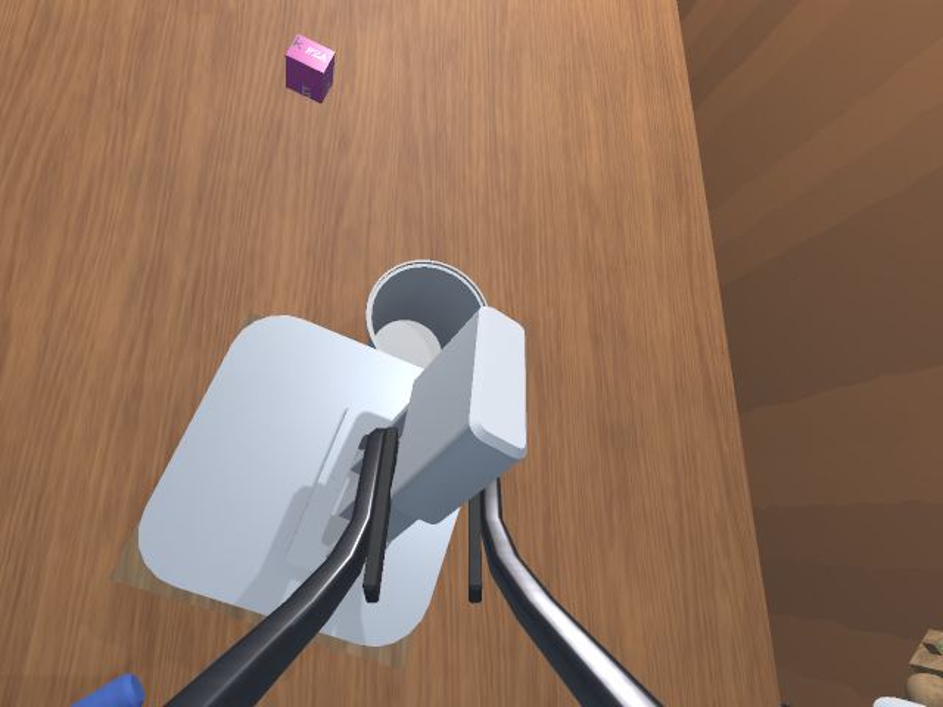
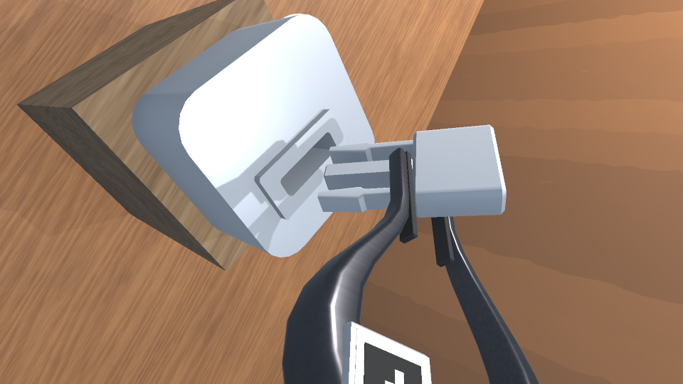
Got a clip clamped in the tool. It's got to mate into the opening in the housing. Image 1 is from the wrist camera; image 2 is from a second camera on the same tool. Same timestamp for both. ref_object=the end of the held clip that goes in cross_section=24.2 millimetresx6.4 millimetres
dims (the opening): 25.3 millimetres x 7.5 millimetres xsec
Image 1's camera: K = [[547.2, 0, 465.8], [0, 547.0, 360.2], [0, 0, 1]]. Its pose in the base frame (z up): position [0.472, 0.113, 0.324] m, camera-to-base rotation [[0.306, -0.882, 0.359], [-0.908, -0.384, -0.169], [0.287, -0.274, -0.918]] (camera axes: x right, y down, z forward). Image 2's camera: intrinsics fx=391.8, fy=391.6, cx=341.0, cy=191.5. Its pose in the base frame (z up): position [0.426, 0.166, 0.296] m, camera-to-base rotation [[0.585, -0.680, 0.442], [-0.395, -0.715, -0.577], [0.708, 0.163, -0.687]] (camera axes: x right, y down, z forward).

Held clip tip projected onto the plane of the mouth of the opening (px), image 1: (348, 513)
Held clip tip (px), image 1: (354, 512)
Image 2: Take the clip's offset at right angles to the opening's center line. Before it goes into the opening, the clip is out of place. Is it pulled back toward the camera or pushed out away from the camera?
Pulled back
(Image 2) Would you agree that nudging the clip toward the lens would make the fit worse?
Yes
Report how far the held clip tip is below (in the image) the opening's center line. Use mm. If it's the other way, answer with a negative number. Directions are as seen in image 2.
3
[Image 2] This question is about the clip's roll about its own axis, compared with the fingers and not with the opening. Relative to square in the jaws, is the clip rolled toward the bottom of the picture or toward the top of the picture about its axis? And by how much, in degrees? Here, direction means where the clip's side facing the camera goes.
Up, 5 degrees
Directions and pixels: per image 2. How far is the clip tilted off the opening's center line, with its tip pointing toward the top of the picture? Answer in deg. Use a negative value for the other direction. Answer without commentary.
-14
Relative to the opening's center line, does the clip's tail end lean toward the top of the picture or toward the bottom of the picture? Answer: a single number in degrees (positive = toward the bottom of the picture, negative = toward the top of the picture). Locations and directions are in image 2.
-14
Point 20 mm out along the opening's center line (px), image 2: (355, 171)
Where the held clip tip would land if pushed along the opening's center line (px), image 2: (300, 172)
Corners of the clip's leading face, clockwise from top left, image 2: (330, 146), (335, 161), (323, 212), (317, 197)
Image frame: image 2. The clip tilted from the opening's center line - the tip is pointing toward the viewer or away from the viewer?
Toward
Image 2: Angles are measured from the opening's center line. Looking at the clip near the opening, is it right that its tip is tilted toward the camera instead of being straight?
Yes
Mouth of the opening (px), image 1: (358, 492)
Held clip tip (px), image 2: (326, 178)
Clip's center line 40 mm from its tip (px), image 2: (467, 168)
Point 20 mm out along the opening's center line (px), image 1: (370, 486)
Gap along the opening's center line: 12 mm
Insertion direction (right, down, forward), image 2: [-0.71, -0.16, 0.69]
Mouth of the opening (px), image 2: (310, 163)
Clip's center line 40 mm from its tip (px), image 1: (473, 399)
